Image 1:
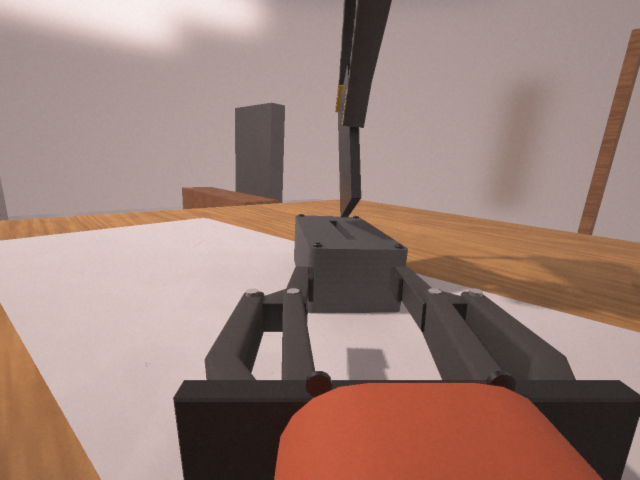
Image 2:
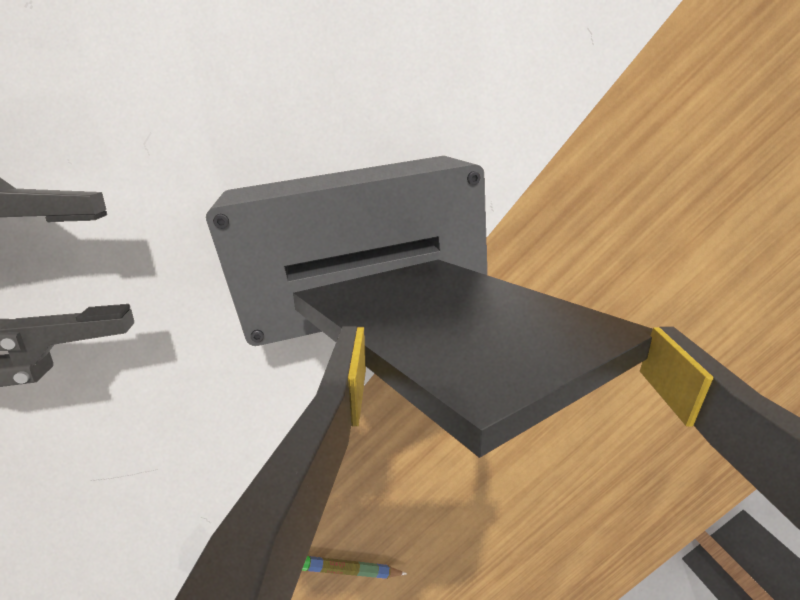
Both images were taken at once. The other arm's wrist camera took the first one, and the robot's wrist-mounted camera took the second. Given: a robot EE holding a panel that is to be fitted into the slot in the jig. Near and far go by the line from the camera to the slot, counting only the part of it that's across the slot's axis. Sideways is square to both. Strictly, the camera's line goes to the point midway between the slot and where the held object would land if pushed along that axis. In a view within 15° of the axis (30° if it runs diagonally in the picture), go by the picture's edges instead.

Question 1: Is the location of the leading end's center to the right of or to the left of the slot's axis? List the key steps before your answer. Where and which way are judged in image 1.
Leading end at [349, 209], slot at [341, 228]
Gap along the axis ≈ 15.7 mm
Pushed straight in, it lands at [347, 228]
Its miss has a component of 6.5 px right
Scale that way ≈ 1.25 px/mm
Offset = 6.5 / 1.25 = 5.2 mm
=> right
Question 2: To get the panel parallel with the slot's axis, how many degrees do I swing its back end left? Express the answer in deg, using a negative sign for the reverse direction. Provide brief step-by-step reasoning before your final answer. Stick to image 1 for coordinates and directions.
Leading end at [349, 209]
50 mm back along its center line: [347, 148]
If it were straight, that would be at [354, 143]
The difference has a component of 6.7 px left
At about 1.29 px/mm, that's 6.7 / 1.29 = 5.2 mm
Its back end leans asin(5.2 / 50) = 6° that way, so its leading end points right
=> -6
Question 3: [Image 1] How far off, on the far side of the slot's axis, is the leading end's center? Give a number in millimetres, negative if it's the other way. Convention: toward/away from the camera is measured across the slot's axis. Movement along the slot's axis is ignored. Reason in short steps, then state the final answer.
Image 1: leading end at [349, 209], slot at [341, 228]
Image 2: leading end at [373, 281], slot at [365, 258]
Let g be the gap along the axis, d the offset away from image 1's camera, and s the offset to the right in image 1
s ≈ 5.2 mm
In image 1 it looks 15.7 mm out along the axis: 0.98 g + 0.2 d = 15.7
In image 2 it looks -1.6 mm across the axis (right is positive): 0.85 d - 0.52 s = -1.6
Solving: g = 15.8 mm, d = 1.3 mm
=> 1.3
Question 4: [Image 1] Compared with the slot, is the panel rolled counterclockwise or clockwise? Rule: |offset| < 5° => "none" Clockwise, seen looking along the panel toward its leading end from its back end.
clockwise
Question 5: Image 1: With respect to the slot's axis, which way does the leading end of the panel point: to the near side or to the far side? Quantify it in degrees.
20° to the near side
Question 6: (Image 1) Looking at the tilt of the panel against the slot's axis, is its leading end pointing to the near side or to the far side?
near side
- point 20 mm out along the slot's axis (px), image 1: [343, 203]
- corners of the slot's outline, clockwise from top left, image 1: [329, 220], [336, 220], [357, 239], [347, 239]
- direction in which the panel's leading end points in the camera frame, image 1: [0.02, 0.99, -0.11]
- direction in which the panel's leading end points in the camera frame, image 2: [-0.57, -0.28, 0.77]
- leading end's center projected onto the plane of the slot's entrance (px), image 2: [367, 269]
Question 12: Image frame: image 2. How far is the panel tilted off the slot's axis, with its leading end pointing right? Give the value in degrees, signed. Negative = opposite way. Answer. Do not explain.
-20
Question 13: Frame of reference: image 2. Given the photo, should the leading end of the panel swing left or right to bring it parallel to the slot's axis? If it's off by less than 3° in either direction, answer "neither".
right
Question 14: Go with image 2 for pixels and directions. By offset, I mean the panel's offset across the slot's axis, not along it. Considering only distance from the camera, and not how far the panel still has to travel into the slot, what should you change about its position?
Move it closer to the camera
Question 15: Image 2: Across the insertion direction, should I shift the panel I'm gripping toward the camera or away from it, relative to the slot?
I should shift it toward the camera.
